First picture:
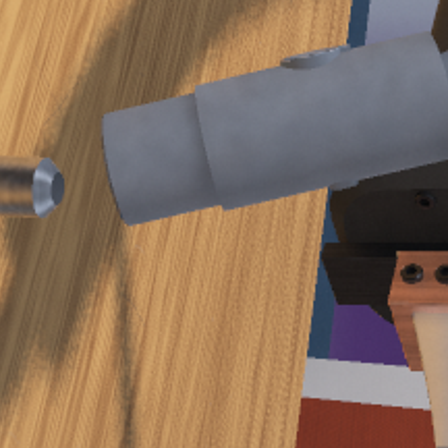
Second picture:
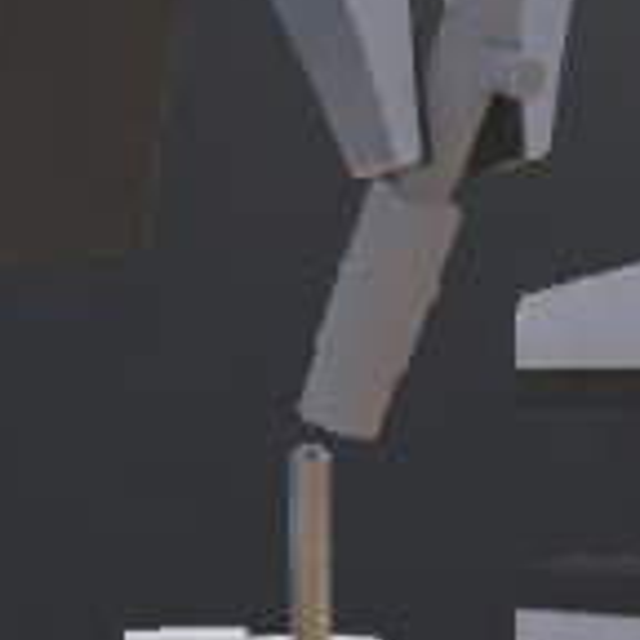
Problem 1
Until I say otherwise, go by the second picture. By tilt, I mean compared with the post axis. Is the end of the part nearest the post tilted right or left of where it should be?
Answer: left
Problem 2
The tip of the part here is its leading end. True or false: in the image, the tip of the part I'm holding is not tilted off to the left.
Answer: False
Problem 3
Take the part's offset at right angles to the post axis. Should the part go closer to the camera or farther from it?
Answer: Farther
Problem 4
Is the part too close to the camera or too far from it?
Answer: Too close
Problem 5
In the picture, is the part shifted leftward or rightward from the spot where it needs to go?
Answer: It's shifted rightward.
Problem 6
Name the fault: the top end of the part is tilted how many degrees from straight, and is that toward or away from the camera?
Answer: 4.6 degrees toward the camera
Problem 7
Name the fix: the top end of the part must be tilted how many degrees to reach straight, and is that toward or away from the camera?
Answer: 4.6 degrees away from the camera
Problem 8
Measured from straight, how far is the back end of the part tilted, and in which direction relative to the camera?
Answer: 4.6°, toward the camera
